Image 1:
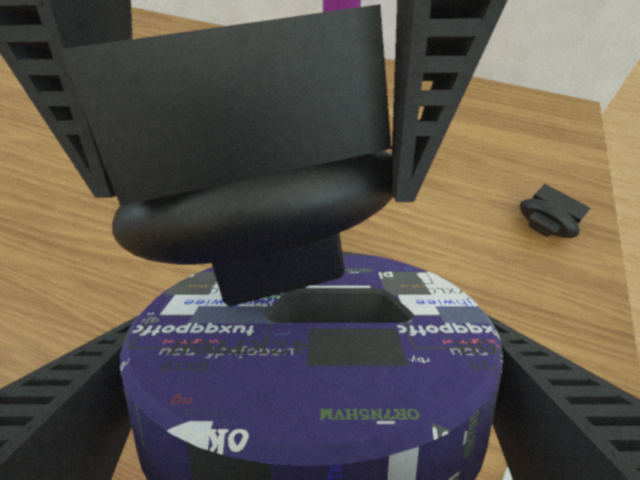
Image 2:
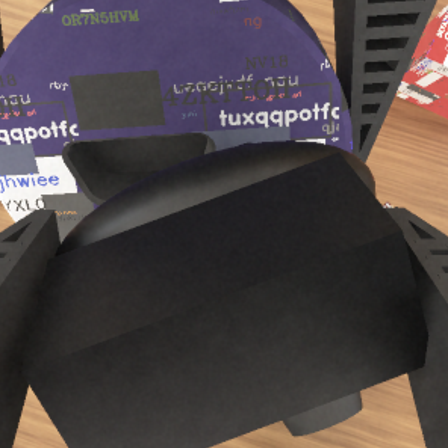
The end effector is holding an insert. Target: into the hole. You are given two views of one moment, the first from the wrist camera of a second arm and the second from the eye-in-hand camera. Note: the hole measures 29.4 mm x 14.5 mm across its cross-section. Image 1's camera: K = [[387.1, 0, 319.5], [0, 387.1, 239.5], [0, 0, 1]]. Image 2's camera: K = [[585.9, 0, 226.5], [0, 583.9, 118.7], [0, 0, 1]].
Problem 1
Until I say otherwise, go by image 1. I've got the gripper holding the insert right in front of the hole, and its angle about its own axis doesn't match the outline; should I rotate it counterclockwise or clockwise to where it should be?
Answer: Rotate it 13.7° clockwise.
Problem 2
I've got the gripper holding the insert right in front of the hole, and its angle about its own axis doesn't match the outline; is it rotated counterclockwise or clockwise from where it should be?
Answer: It's rotated 13.7° counterclockwise from where it should be.
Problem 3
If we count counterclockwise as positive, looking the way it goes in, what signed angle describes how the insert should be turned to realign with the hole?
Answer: -13.7°
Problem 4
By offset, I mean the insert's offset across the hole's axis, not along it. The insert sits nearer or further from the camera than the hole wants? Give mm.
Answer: Further, 1.4 mm.
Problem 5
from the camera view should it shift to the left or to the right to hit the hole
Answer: to the right
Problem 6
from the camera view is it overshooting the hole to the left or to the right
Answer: to the left
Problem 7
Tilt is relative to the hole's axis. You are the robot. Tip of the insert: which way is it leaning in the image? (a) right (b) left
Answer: a
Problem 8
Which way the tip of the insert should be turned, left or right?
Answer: It should be turned to the left.
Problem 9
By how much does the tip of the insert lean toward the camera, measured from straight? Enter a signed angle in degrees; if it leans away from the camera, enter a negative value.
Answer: -4.9°
